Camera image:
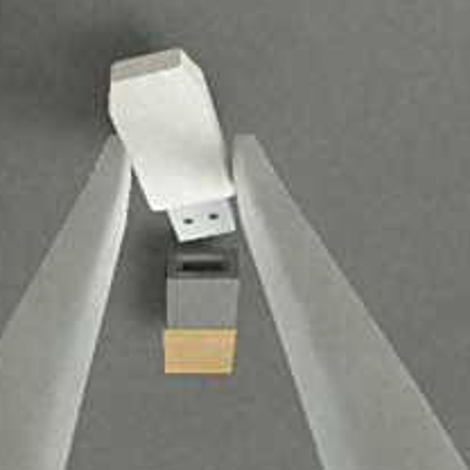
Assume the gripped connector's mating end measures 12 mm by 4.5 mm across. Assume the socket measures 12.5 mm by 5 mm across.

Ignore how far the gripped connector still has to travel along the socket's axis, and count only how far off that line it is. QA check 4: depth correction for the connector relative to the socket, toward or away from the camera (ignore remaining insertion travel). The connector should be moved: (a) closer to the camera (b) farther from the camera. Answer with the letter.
b
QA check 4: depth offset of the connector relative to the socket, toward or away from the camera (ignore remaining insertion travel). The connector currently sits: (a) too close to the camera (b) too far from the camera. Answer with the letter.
a
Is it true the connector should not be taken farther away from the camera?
No
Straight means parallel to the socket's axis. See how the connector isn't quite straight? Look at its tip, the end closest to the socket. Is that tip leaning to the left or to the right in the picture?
Right
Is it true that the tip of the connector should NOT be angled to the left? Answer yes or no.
no
